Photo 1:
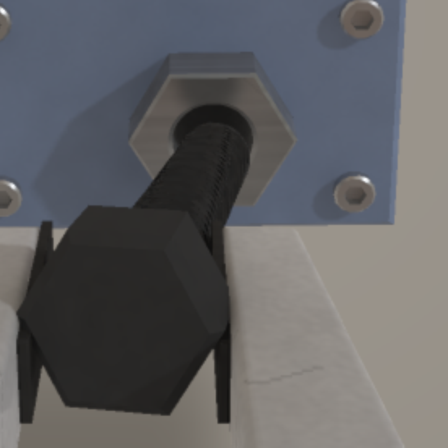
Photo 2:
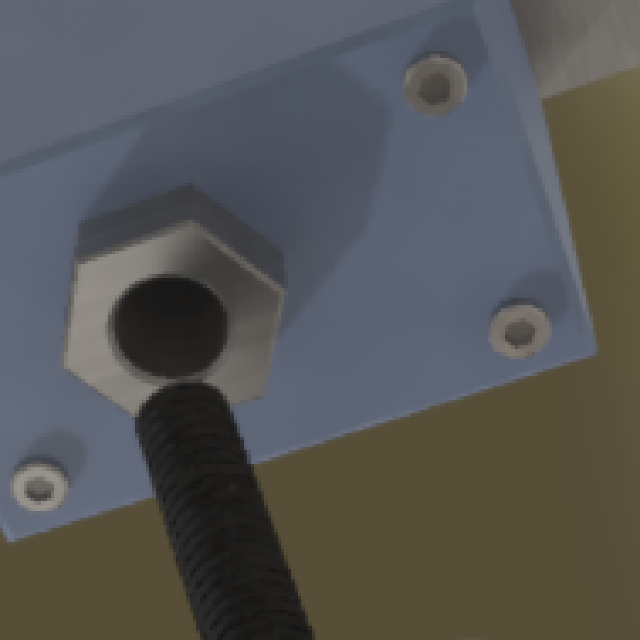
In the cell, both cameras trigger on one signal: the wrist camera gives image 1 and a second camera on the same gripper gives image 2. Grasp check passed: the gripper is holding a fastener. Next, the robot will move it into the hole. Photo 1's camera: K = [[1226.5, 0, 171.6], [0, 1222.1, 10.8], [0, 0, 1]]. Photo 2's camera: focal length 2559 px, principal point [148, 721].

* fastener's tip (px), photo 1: [215, 157]
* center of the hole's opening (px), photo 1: [212, 142]
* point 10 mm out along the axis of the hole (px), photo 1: [215, 182]
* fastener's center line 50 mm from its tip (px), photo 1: [123, 313]
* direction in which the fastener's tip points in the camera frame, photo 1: [0.16, -0.10, 0.98]
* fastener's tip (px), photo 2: [181, 416]
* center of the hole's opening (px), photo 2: [171, 331]
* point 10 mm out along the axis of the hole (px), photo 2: [168, 392]
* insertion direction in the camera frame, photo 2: [0.03, -0.60, 0.80]
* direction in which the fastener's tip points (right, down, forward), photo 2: [-0.21, -0.71, 0.67]
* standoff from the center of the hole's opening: 9 mm
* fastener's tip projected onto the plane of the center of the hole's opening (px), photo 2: [183, 359]
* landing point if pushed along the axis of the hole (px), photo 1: [212, 121]

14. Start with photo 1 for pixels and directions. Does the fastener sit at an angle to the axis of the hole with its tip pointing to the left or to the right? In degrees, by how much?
right, 8°

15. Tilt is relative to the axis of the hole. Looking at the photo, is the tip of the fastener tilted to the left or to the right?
To the right.

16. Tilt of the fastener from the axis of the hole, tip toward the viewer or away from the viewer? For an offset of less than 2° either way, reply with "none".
away

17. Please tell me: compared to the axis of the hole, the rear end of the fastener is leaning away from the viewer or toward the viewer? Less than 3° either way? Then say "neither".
toward

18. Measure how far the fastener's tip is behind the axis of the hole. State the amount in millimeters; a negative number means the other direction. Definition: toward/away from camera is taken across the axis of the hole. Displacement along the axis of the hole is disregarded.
-3

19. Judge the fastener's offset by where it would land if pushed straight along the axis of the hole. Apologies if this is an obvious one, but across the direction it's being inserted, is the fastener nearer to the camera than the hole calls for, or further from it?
nearer

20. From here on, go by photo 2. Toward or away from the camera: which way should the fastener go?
Toward the camera

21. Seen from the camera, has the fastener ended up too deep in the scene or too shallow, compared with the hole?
Too deep
